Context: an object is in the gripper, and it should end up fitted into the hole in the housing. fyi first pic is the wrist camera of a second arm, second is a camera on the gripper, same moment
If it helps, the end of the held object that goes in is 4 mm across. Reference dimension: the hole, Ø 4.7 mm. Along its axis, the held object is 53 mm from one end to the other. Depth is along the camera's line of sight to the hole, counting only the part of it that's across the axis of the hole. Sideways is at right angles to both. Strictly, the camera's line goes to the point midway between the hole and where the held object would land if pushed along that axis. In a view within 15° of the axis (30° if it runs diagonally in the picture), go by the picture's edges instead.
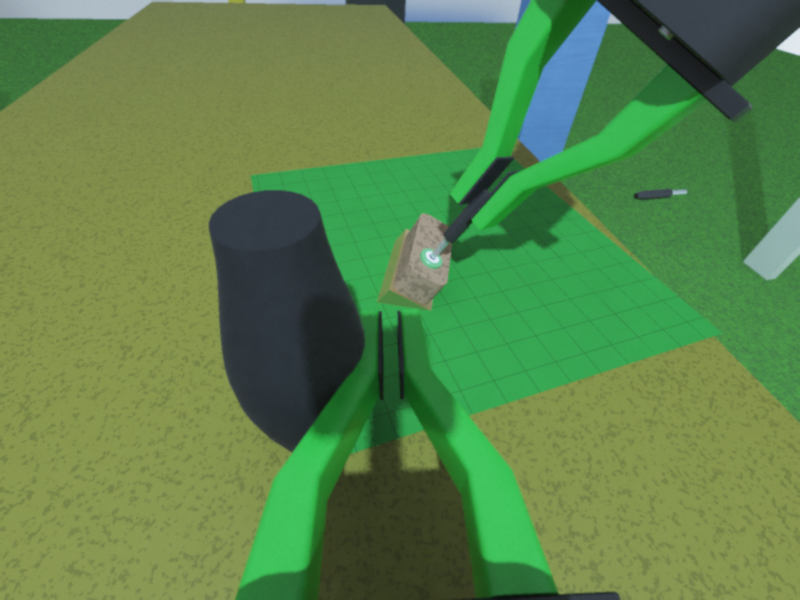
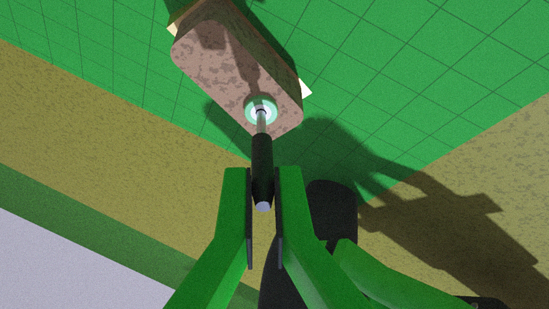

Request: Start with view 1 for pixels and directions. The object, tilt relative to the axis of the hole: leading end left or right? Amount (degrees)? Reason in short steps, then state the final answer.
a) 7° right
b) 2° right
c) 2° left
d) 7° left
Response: Leading end at (432,256)
50 mm back along its center line: (484,196)
If it were straight, that would be at (482,194)
The difference has a component of 3.6 px right
At about 1.93 px/mm, that's 3.6 / 1.93 = 1.9 mm
Its back end leans asin(1.9 / 50) = 2° that way, so its leading end points left
So: c
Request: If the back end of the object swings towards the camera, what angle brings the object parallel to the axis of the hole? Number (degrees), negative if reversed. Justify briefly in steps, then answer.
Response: Leading end at (432,256)
50 mm back along its center line: (484,196)
If it were straight, that would be at (482,194)
The difference has a component of 0.5 px towards the camera
At about 0.82 px/mm, that's 0.5 / 0.82 = 0.6 mm
Its back end leans asin(0.6 / 50) = 1° that way, so its leading end points away from the camera
So: -1
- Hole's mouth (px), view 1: (432,257)
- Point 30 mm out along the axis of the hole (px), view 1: (460,221)
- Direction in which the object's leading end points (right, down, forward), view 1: [-0.48, 0.54, 0.69]
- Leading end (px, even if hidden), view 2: (261,113)
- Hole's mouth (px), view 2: (261,112)
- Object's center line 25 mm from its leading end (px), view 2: (262,152)
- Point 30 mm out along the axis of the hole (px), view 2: (259,161)
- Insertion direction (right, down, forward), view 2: [0.00, -0.68, 0.74]
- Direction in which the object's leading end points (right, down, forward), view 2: [-0.04, -0.67, 0.74]
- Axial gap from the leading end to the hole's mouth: 0.2 mm
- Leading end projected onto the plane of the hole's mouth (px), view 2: (261,112)
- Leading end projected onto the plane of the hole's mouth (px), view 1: (432,257)
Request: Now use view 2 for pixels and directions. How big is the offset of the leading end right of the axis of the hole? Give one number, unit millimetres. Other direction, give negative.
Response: 0.0
